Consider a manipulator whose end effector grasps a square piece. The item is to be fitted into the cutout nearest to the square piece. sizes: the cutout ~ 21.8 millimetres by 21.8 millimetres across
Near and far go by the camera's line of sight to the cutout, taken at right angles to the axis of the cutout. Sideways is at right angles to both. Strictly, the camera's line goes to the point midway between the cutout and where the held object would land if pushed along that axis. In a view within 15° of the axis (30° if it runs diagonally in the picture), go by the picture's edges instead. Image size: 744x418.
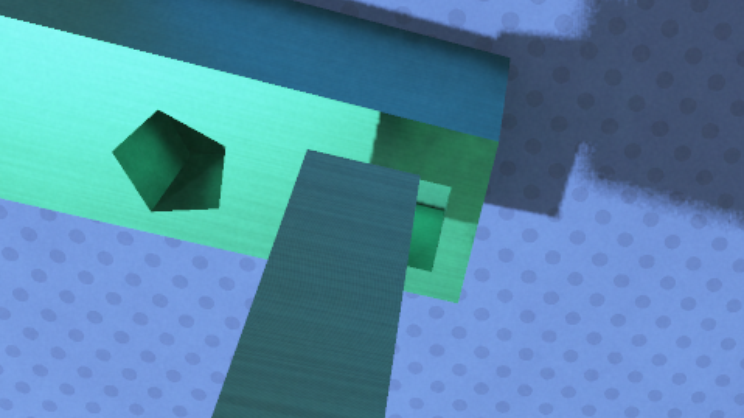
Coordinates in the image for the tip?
[354, 211]
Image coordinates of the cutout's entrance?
[392, 219]
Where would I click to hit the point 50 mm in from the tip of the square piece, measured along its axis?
[318, 357]
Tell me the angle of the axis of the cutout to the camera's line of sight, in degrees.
28 deg
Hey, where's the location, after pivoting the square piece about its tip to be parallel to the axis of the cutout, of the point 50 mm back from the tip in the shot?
[302, 354]
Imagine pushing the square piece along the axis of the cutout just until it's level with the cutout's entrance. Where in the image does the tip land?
[373, 159]
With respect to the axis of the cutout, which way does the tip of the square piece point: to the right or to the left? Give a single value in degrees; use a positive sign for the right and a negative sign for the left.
-3
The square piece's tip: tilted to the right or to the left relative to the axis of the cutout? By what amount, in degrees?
left, 3 deg
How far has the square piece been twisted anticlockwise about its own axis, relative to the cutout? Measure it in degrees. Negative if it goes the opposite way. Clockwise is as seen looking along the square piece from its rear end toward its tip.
-1
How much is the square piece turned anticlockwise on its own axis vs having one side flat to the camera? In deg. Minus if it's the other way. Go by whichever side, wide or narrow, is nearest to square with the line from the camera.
+2
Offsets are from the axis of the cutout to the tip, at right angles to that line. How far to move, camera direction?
12 mm away from the camera.
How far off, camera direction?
12 mm too close to the camera.
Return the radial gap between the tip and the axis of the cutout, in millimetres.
15 mm
